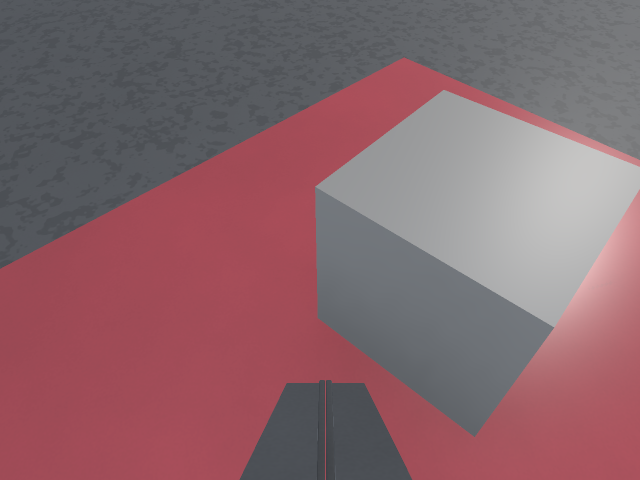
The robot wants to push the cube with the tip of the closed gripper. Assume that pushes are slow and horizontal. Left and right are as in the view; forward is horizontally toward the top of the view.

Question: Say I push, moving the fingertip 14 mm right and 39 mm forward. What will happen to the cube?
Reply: It slides, and turns clockwise by about 20° (seen from above).

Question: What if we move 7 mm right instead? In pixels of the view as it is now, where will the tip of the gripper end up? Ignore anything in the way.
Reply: (357, 417)

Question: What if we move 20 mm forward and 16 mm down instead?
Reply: (323, 367)

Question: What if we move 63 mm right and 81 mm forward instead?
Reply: (509, 175)
